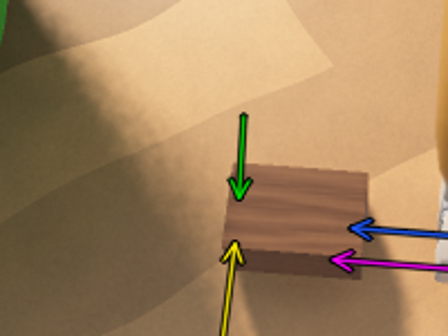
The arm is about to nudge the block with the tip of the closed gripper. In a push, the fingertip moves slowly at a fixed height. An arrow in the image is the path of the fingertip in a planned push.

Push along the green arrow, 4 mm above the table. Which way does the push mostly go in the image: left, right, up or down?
down

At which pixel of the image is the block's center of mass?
(299, 223)

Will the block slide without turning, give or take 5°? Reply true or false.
false
